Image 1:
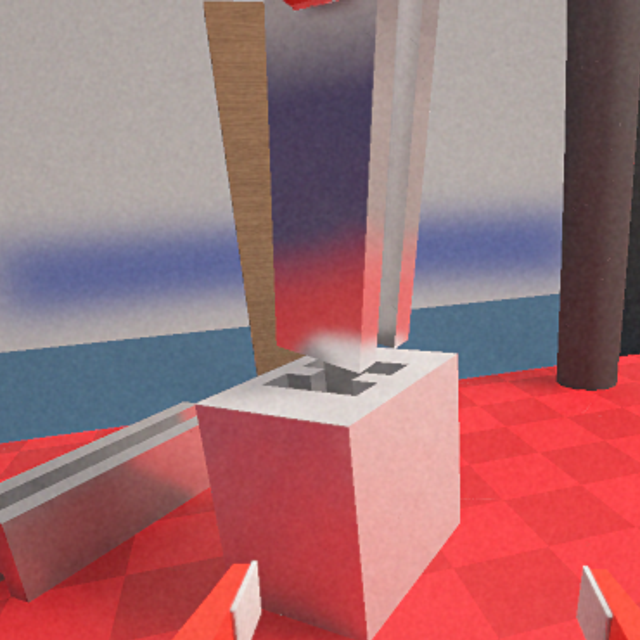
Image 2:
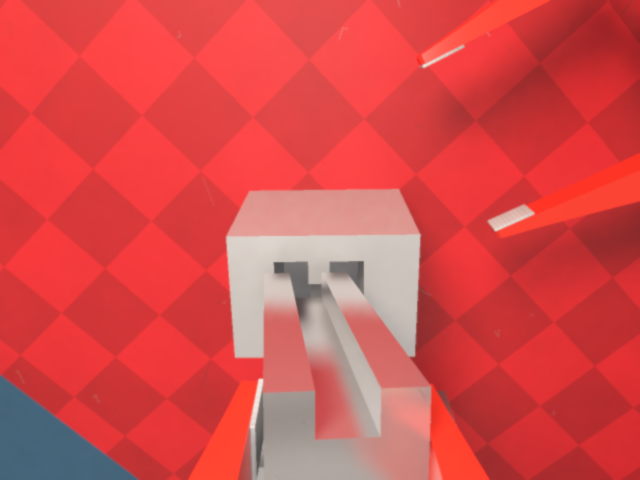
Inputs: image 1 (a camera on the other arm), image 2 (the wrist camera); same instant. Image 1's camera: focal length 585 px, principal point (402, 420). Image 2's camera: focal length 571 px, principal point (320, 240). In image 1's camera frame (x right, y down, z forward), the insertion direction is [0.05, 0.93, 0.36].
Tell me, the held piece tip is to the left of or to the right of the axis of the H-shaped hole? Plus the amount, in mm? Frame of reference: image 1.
right, 3.6 mm
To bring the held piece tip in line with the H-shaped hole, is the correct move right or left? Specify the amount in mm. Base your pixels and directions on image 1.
left, 3.6 mm
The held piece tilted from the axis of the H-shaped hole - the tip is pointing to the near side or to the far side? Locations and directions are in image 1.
far side
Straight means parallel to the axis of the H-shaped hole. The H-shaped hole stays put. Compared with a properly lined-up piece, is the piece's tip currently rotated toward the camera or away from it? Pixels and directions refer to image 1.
The tip is rotated 12° away from the camera.
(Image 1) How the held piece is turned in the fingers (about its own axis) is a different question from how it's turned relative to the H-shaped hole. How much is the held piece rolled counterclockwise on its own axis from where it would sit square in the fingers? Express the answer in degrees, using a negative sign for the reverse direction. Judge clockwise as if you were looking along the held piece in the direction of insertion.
1
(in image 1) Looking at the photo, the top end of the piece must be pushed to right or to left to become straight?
left
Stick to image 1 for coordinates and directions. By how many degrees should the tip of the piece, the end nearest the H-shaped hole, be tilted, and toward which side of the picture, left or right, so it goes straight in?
6° to the right
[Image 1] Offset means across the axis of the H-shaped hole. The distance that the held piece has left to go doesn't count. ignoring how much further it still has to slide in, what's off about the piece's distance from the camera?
it's too far
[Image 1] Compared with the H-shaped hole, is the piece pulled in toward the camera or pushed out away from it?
Pushed out
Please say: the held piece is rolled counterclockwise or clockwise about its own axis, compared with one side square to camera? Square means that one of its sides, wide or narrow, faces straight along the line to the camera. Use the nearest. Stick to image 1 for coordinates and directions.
clockwise
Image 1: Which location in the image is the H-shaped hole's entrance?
(337, 374)
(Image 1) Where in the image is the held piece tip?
(344, 342)
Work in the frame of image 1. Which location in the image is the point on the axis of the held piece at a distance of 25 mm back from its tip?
(346, 278)
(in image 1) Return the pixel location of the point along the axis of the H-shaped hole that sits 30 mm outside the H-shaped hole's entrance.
(330, 294)
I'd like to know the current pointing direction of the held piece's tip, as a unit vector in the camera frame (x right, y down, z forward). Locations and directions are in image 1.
[-0.08, 0.84, 0.53]
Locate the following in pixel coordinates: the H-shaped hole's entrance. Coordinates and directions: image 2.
(319, 302)
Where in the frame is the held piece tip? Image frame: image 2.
(305, 312)
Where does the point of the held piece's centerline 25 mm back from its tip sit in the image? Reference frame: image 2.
(309, 329)
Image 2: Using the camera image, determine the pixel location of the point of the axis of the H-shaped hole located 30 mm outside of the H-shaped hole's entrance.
(318, 334)
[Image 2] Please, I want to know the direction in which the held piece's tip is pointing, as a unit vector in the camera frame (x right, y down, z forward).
[-0.10, -0.13, 0.99]
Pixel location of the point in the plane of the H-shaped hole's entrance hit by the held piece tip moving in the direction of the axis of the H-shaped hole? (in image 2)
(306, 302)
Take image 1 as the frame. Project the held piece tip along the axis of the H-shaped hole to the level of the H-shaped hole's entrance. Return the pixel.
(346, 370)
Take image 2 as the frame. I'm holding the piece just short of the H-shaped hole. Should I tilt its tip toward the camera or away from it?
Toward the camera.
